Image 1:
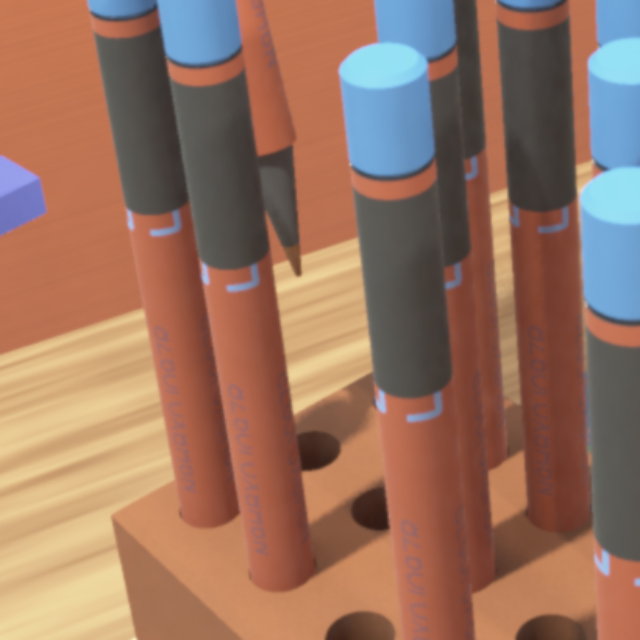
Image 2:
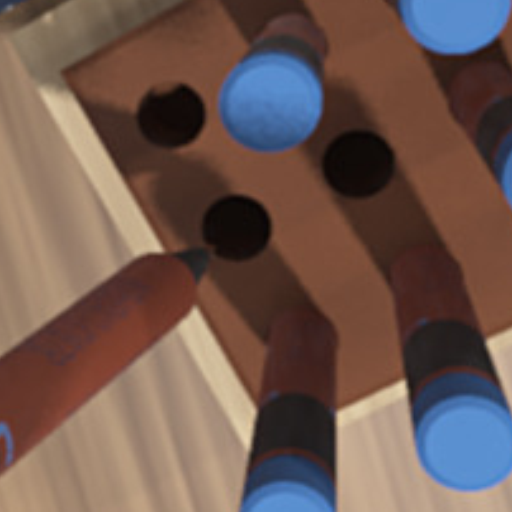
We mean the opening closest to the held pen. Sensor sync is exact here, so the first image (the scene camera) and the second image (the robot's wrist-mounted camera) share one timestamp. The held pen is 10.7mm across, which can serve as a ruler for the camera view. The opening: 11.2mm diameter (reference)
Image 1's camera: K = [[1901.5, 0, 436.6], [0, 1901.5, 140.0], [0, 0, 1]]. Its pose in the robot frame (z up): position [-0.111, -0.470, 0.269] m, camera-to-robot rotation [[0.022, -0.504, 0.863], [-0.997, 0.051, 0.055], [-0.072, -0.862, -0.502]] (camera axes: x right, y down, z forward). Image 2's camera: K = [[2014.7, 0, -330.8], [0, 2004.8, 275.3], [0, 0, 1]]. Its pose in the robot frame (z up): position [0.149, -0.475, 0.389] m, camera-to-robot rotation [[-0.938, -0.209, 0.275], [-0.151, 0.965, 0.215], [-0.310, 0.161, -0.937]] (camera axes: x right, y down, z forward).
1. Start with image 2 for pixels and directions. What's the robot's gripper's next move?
Tilt the held pen's back end 13° to the right and 6° toward the top of the picture, pivoting on its leading end. Move the held pen 2.0 mm to the right and 2.1 mm toward the bottom of the picture. Then slide it straight in.
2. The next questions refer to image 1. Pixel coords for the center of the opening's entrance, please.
(310, 451)
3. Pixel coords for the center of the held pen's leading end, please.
(298, 275)
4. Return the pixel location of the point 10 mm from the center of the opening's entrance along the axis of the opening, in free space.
(304, 406)
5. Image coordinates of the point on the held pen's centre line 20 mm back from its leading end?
(271, 167)
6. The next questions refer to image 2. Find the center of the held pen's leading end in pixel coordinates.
(211, 247)
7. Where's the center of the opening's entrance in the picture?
(236, 228)
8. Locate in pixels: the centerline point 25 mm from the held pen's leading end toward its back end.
(156, 291)
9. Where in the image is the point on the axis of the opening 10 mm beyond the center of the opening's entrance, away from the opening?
(233, 236)
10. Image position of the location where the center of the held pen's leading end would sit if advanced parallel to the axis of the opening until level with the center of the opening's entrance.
(224, 215)
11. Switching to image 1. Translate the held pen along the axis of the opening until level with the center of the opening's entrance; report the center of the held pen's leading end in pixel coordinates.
(320, 442)
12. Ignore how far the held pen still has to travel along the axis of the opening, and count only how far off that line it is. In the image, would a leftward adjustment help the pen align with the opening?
Yes
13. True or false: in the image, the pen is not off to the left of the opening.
True
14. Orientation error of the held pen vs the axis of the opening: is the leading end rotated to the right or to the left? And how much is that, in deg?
6° right
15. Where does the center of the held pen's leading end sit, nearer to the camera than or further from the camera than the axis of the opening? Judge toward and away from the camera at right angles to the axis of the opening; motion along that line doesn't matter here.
further
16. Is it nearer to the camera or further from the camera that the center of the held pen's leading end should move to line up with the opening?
nearer
